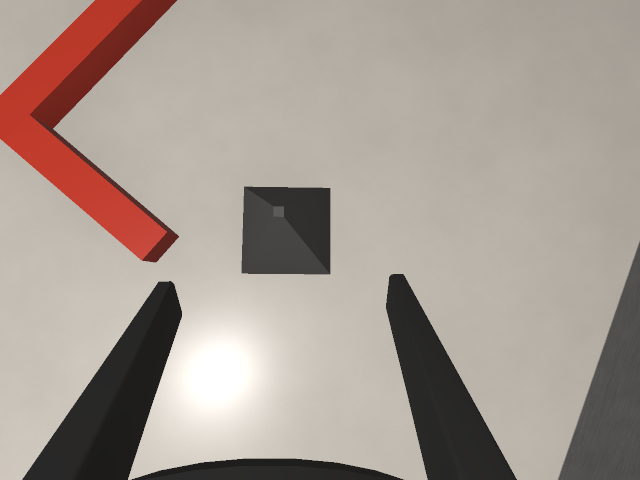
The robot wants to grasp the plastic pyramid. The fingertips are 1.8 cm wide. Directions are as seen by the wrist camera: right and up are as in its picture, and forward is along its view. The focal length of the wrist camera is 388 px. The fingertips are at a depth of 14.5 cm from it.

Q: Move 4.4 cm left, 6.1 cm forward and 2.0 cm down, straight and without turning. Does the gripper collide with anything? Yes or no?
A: No

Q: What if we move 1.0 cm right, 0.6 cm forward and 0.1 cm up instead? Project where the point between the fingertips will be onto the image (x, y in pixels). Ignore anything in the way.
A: [311, 290]

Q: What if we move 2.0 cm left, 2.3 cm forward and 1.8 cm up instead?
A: [243, 244]
